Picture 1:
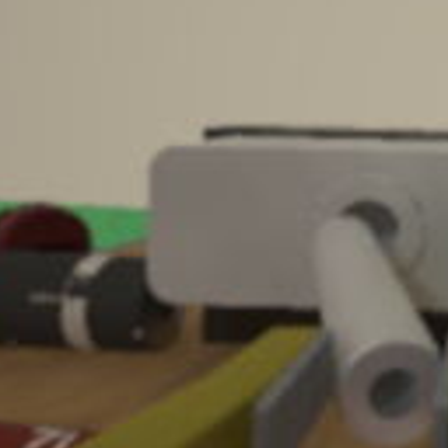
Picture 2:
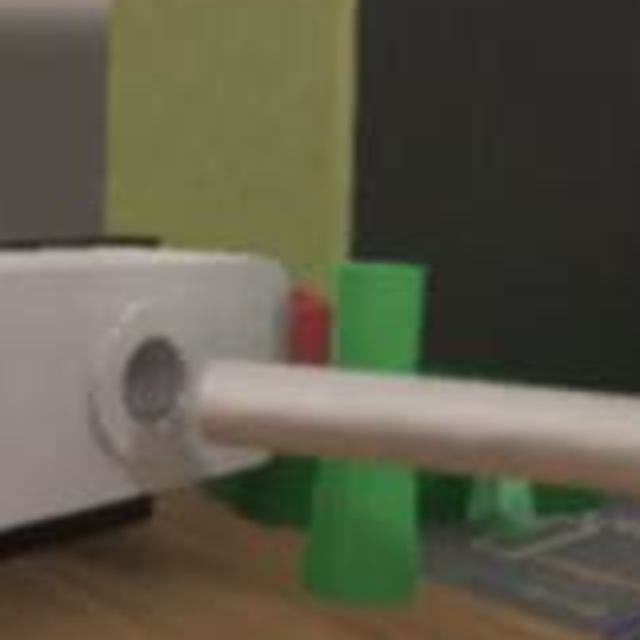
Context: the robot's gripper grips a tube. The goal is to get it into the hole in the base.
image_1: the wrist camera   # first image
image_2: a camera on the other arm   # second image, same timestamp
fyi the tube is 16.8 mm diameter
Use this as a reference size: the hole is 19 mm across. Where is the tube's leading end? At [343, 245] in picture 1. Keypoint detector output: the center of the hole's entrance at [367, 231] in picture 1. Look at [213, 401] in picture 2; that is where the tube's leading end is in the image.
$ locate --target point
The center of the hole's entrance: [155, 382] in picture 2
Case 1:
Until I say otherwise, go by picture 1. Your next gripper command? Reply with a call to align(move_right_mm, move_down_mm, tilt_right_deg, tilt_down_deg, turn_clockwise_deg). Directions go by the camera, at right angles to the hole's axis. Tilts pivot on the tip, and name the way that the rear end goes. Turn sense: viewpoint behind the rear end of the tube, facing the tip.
align(2.5, -1.0, -18, 0, 0)
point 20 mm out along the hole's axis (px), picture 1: [350, 243]
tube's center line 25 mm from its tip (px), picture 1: [349, 262]
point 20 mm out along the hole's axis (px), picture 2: [230, 396]
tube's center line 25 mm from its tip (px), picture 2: [336, 414]
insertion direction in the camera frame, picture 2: [-0.70, -0.16, 0.69]
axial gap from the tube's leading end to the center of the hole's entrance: 17.9 mm
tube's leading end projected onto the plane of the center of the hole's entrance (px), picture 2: [147, 389]
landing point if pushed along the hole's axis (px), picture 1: [359, 234]
